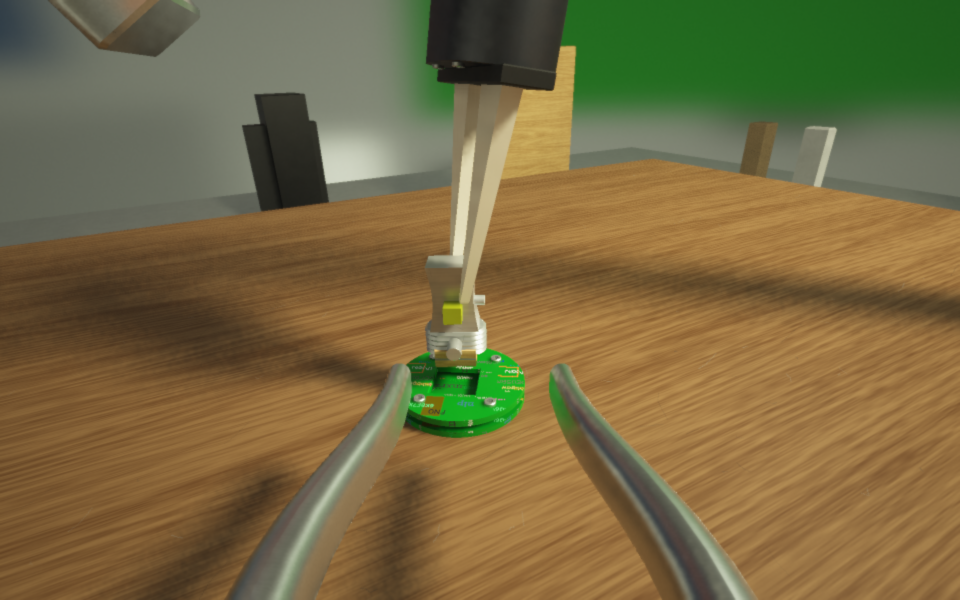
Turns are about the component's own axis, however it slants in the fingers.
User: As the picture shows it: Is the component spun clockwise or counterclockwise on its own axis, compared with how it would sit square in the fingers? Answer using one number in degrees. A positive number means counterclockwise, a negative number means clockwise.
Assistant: -19
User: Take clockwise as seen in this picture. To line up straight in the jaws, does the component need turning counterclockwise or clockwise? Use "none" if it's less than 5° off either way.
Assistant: counterclockwise
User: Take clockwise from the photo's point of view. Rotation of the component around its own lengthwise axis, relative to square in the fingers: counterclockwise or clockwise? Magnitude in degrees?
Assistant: 19° clockwise
